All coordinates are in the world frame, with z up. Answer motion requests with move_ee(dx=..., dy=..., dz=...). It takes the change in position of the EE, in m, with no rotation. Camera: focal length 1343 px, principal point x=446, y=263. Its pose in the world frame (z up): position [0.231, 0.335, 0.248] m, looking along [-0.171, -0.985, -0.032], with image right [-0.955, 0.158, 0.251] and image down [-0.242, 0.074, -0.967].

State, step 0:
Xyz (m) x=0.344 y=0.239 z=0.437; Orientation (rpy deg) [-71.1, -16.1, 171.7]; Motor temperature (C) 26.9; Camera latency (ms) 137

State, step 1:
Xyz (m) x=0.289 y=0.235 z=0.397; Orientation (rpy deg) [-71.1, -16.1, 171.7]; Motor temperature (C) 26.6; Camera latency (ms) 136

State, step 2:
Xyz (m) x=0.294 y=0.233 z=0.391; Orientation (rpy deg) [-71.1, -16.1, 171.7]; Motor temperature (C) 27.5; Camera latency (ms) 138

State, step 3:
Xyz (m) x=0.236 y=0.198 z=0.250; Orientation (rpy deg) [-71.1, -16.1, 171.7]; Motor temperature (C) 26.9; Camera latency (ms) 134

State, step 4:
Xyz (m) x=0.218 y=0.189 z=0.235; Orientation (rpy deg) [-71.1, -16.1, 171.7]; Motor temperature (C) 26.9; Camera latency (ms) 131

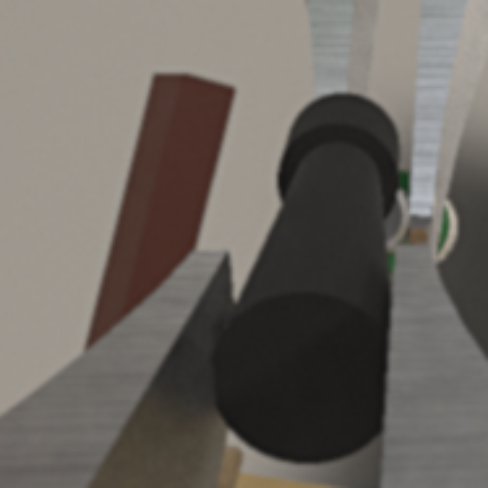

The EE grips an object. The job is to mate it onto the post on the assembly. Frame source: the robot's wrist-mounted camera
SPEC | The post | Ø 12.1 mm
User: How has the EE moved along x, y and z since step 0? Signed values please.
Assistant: x=-0.126 y=-0.050 z=-0.202
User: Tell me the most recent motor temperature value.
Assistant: 26.9 C
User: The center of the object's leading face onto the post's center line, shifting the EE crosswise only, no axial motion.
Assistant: move_ee(dx=-0.006, dy=0.001, dz=-0.009)
